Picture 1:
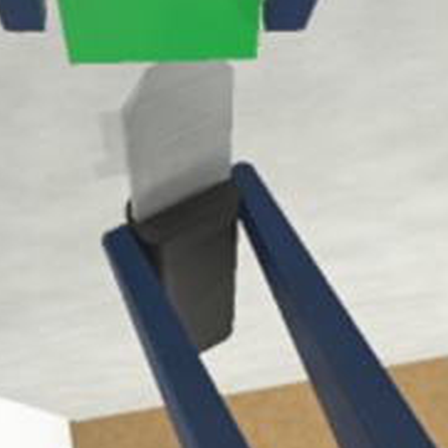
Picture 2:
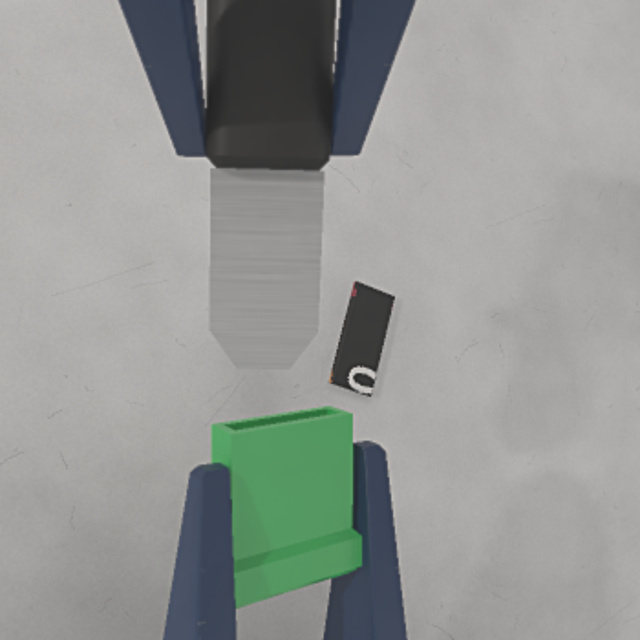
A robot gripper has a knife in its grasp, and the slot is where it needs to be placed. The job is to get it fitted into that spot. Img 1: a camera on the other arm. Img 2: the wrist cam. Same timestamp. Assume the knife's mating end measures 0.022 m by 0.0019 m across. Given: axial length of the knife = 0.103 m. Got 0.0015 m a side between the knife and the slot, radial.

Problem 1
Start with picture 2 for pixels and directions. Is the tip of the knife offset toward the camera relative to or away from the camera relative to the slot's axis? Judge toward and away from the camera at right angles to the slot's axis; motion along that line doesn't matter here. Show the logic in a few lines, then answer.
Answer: Picture 2: leading end at (263, 368), slot at (284, 418)
Picture 1: leading end at (176, 57), slot at (162, 40)
Let g be the gap along the axis, d the offset away from picture 2's camera, and s the offset to the right in picture 2
s ≈ -4.2 mm
In picture 2 it looks 10.3 mm out along the axis: 0.97 g + 0.25 d = 10.3
In picture 1 it looks 2.8 mm out along the axis: 0.66 g - 0.66 d + 0.36 s = 2.8
Solving: g = 9.8 mm, d = 3.2 mm
Answer: away
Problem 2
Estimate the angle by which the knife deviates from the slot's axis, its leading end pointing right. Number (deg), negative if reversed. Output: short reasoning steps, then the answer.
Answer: Leading end at (263, 368)
50 mm back along its center line: (268, 115)
If it were straight, that would be at (261, 118)
The difference has a component of 8.1 px right
At about 5.15 px/mm, that's 8.1 / 5.15 = 1.6 mm
Its back end leans asin(1.6 / 50) = 2° that way, so its leading end points left
Answer: -2
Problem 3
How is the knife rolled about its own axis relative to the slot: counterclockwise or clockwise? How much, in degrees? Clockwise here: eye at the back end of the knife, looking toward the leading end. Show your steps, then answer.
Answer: Across its leading end, its midline runs from (236, 367) to (289, 368)
Matched to the slot, that would run from (239, 371) to (285, 365)
So it's rolled about 30° clockwise
Answer: clockwise, 30°
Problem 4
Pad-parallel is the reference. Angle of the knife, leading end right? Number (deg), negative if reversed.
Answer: -2
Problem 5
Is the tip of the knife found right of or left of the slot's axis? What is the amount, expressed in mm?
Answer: left, 4.2 mm
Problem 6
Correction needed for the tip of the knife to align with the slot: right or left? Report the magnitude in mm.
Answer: right, 4.2 mm
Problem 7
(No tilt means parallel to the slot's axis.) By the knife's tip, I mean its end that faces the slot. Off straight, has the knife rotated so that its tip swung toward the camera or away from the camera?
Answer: Away from the camera
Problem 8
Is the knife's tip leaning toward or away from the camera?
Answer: It's leaning away from the camera.
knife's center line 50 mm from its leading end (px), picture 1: (183, 223)
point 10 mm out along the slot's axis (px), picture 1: (164, 81)
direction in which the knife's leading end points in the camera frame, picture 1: [-0.05, -0.53, -0.85]
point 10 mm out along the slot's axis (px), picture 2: (283, 370)
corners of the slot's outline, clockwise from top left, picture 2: (223, 424), (327, 408), (340, 413), (234, 430)
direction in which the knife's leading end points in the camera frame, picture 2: [-0.03, 0.98, 0.19]
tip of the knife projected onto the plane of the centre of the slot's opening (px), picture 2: (263, 414)
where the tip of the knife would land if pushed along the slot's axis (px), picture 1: (174, 16)
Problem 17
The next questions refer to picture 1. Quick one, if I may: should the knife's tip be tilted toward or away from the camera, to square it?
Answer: Toward
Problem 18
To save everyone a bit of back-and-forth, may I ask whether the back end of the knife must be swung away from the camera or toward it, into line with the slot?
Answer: Away
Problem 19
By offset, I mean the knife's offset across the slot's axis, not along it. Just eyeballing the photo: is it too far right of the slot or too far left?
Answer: It's too far right.
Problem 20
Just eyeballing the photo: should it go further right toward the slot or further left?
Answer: It should go further left.
